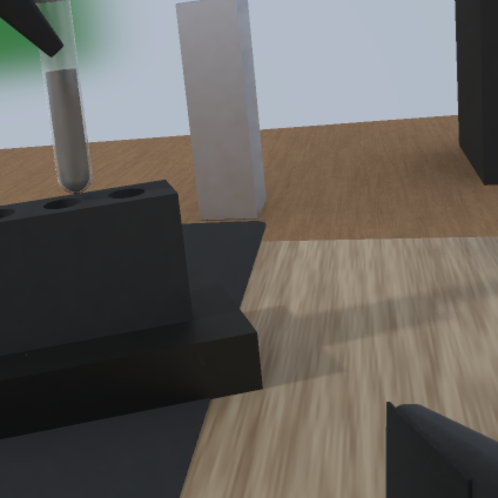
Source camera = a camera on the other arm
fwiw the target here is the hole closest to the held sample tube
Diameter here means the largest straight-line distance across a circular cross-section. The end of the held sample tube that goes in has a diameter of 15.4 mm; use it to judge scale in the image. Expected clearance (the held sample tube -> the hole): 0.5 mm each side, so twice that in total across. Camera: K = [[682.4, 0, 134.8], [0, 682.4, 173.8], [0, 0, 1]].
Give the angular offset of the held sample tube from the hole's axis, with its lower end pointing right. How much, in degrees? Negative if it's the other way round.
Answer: -1

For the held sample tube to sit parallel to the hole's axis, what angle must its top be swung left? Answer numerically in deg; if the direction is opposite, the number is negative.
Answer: 1

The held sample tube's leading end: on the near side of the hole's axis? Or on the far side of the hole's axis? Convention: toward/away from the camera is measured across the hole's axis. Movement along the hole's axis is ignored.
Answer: far side

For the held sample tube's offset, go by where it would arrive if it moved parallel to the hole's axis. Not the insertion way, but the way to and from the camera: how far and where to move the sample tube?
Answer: 3.8 mm closer to the camera

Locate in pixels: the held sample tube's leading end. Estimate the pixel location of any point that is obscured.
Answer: (76, 192)

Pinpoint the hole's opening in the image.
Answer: (62, 203)

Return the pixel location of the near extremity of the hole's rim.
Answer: (62, 208)

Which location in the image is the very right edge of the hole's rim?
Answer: (80, 200)

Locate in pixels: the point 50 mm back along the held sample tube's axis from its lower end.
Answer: (61, 79)

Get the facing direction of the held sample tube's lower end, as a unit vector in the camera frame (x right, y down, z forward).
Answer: [0.11, 0.97, 0.23]

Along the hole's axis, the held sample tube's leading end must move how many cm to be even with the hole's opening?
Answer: 0.29 cm

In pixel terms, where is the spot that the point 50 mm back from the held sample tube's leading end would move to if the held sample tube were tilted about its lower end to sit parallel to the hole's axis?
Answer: (59, 79)

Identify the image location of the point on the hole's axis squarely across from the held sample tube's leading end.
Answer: (61, 197)

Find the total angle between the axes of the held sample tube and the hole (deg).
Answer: 1°
